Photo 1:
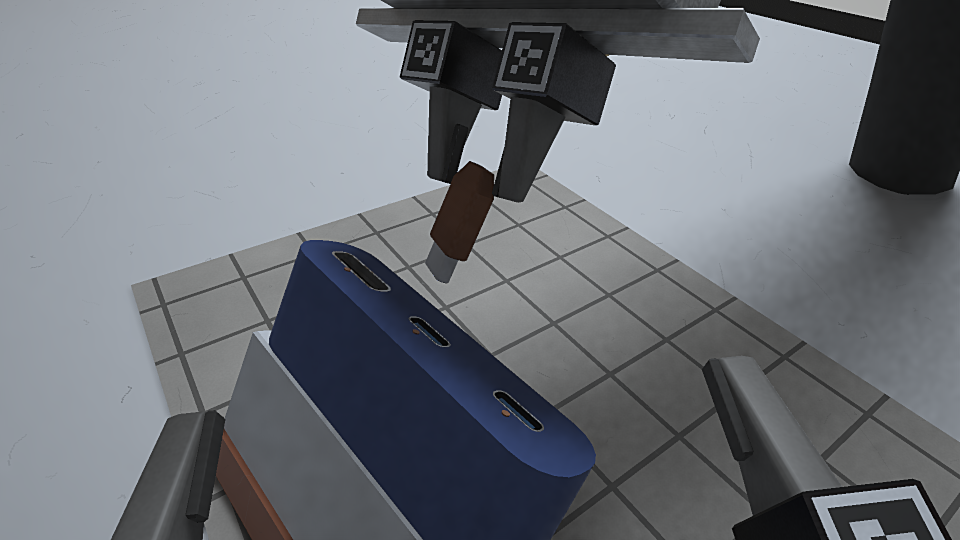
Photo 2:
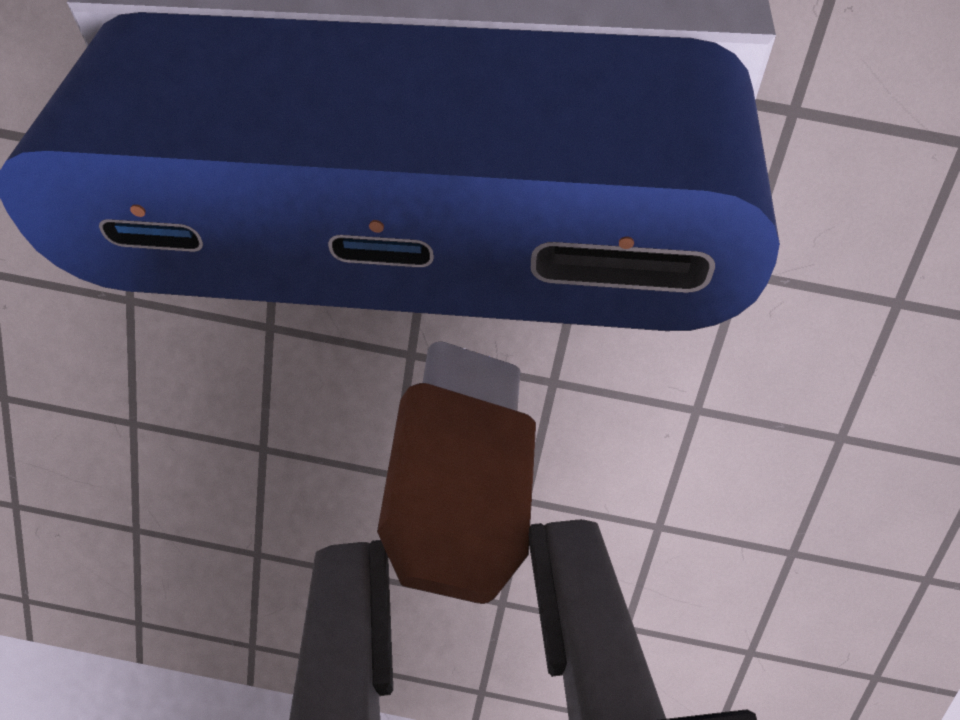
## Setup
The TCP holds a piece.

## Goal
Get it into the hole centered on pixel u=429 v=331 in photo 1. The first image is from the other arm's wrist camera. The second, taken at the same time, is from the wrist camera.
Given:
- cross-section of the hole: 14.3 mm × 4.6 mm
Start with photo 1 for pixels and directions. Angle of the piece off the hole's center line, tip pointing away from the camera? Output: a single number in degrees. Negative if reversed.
-2
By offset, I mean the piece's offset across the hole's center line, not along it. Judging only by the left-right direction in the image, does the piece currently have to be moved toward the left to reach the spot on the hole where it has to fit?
No
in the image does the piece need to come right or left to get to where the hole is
right
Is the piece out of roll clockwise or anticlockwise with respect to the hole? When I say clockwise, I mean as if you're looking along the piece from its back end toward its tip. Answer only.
clockwise
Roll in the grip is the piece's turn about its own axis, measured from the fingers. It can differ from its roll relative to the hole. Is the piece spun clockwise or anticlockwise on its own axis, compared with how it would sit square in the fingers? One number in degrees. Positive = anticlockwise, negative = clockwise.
-24
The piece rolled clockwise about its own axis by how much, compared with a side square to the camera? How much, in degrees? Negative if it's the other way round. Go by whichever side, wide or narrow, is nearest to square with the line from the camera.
-26
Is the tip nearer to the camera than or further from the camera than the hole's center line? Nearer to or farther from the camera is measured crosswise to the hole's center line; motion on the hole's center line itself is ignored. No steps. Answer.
further
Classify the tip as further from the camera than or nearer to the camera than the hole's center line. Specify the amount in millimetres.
further, 17.2 mm
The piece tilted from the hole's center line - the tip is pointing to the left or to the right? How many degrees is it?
0 degrees
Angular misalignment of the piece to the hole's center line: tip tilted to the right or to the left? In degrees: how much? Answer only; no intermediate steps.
0 degrees
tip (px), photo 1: [436, 273]
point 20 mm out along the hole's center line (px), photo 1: [456, 267]
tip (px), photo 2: [474, 360]
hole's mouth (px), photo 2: [380, 251]
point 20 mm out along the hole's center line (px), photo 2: [353, 362]
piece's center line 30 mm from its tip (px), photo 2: [451, 558]
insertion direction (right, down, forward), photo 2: [0.11, -0.80, 0.59]
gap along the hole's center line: 10.5 mm
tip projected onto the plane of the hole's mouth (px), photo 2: [482, 305]
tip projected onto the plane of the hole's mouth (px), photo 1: [423, 303]
